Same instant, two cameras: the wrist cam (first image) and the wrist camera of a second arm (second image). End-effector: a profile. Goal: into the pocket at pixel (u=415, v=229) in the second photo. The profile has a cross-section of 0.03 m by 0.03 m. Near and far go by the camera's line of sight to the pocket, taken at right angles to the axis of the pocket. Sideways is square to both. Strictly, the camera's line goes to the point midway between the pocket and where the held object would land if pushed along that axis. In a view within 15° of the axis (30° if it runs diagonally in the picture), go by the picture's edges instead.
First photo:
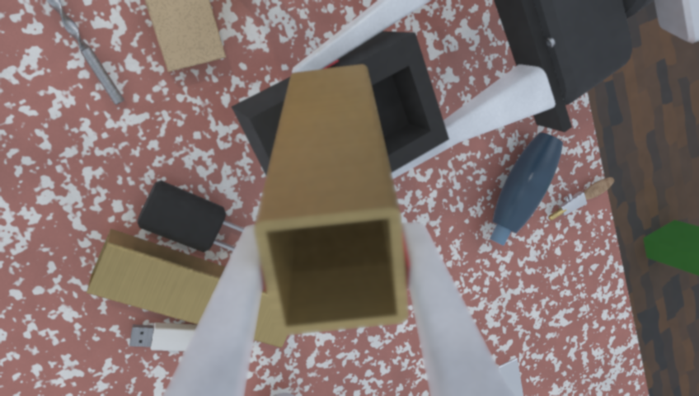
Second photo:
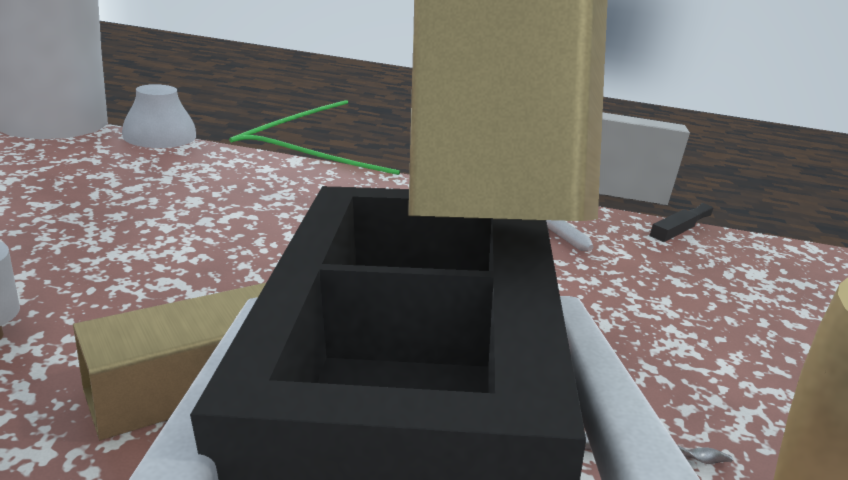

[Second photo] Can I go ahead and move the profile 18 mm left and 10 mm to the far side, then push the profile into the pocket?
Not yet. Tilt the profile's tail end 24 degrees to the near side, pivoting on its tip. Roll it 15 degrees counterclockwise, as seen from its tail end. Then make that move, and push it straight in.
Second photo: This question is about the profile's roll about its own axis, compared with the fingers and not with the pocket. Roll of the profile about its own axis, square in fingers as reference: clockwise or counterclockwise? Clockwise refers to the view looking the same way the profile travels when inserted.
counterclockwise
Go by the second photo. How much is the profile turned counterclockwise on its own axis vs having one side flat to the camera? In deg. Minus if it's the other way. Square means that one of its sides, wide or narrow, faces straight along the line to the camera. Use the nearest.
-12
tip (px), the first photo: [333, 105]
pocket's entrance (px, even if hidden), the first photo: [323, 152]
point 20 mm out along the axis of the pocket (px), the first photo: [341, 163]
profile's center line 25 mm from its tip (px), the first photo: [333, 128]
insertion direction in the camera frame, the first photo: [-0.40, -0.29, 0.87]
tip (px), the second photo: [508, 217]
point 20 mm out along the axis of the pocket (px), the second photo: [414, 136]
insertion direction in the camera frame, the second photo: [0.00, 0.89, 0.46]
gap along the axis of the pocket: 8 mm
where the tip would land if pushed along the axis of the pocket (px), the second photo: [506, 254]
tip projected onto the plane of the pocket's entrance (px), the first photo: [325, 103]
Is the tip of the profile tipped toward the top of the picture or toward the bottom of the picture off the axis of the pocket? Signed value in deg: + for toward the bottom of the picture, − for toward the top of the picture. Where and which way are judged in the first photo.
-19
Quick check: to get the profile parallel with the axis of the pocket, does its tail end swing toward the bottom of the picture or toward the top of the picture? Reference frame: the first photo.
up
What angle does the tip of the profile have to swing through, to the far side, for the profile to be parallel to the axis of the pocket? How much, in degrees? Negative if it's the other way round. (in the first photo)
-15
